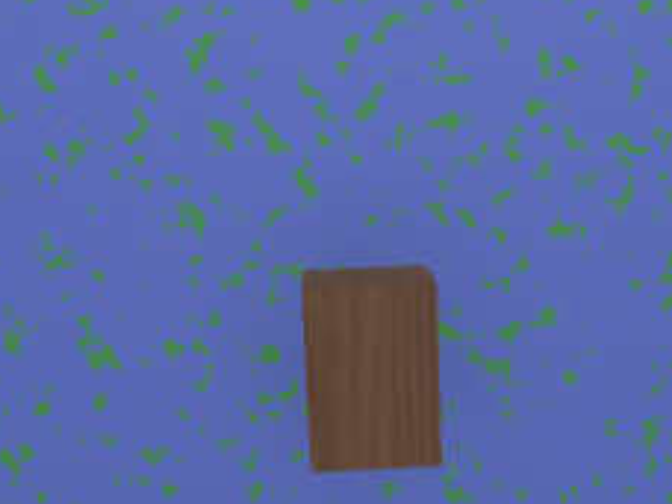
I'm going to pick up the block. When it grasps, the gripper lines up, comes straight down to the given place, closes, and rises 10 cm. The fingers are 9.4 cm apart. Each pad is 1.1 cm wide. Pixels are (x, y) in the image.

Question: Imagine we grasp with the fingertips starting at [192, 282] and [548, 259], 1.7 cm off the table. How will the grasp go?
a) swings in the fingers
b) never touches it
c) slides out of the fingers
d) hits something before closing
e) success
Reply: e
